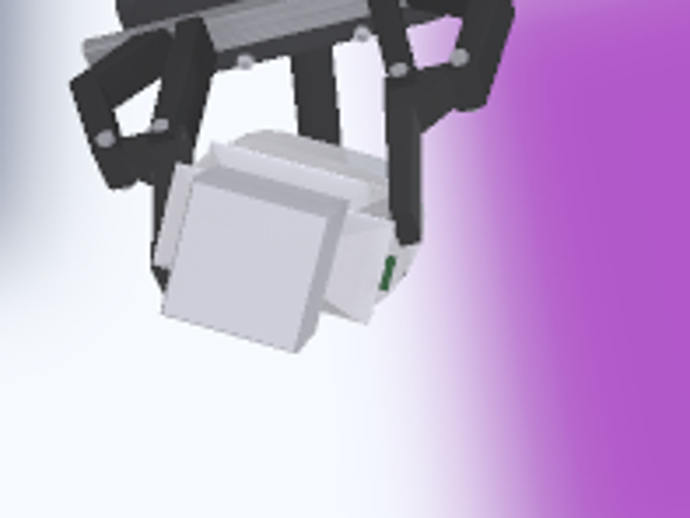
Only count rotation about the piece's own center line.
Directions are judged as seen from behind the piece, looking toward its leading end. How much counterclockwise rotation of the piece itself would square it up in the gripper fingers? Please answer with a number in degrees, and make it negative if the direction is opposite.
-28
